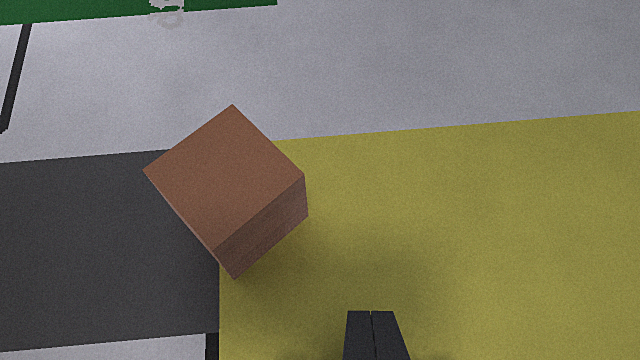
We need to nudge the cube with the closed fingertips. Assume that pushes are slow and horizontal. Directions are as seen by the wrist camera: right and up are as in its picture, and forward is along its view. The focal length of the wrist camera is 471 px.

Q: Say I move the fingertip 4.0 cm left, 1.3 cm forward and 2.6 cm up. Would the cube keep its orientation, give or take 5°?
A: No.
